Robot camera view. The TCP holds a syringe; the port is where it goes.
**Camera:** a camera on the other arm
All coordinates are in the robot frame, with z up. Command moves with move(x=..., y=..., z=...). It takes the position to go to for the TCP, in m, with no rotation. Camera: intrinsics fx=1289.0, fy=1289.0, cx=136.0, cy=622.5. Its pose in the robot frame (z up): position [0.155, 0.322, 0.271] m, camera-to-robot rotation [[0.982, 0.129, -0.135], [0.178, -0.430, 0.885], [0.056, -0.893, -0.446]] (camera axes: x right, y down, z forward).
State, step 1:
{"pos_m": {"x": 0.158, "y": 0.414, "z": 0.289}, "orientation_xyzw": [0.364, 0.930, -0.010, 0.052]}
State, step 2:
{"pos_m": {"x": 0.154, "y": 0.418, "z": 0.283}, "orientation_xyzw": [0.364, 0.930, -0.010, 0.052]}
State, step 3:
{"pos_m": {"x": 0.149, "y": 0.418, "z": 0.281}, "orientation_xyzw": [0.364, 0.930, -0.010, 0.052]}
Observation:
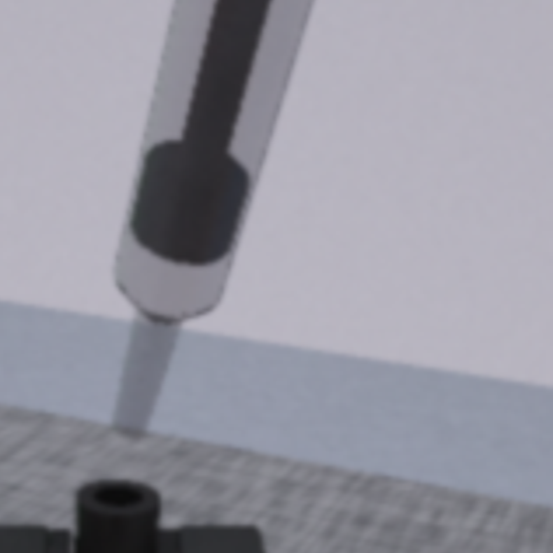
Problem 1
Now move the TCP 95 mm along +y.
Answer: move(x=0.149, y=0.513, z=0.281)
